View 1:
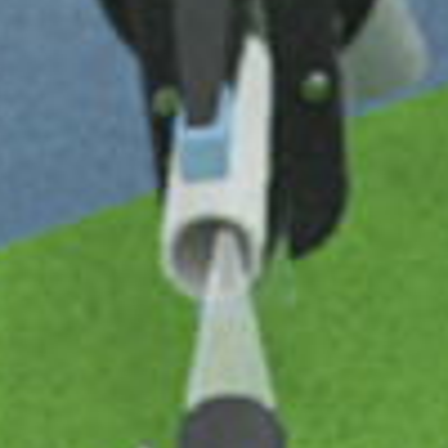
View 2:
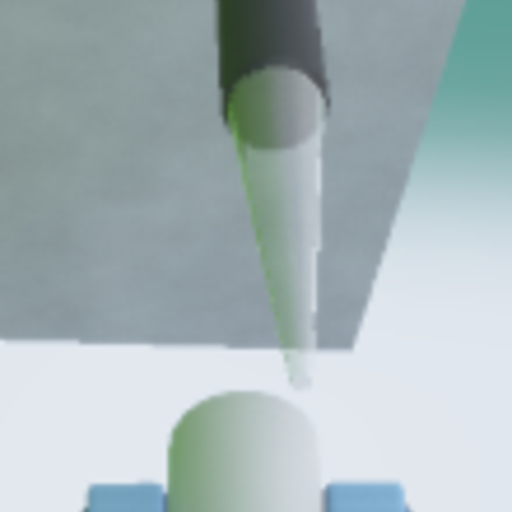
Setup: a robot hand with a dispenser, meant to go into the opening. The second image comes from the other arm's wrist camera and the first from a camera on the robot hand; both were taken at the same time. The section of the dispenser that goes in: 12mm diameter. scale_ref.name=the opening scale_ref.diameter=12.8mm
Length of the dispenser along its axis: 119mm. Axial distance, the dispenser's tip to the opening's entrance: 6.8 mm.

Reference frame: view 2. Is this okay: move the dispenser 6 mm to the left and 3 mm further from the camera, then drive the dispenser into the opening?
No. Tilt the dispenser's rear end 2° further from the camera, pivoting on its tip. Then make that move, and guide it straight in.
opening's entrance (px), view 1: [211, 256]
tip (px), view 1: [226, 237]
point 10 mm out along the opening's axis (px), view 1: [209, 287]
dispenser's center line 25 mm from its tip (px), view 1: [228, 322]
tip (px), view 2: [301, 381]
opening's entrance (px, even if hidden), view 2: [243, 447]
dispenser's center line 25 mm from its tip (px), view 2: [287, 240]
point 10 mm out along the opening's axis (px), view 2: [242, 387]
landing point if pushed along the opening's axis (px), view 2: [303, 422]
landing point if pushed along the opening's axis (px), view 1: [227, 216]

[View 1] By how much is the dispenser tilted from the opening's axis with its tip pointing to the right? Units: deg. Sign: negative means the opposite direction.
-2
